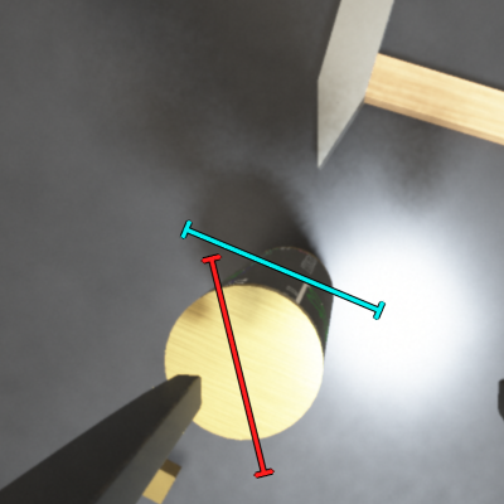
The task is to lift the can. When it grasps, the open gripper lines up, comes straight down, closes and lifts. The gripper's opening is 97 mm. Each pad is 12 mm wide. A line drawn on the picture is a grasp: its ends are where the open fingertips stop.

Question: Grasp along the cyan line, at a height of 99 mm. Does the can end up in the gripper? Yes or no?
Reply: No
